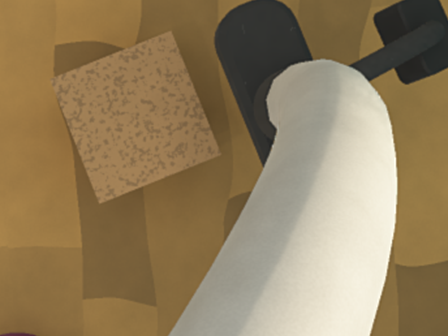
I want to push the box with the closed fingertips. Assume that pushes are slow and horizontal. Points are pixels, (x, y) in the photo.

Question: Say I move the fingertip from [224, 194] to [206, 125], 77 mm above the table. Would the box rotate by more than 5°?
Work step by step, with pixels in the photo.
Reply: In the photo, it goes mostly up.
The center of mass is at [134, 119].
The push's line passes right of the center of mass.
Pushing up, right of the center of mass, turns it counterclockwise.
Answer: Yes
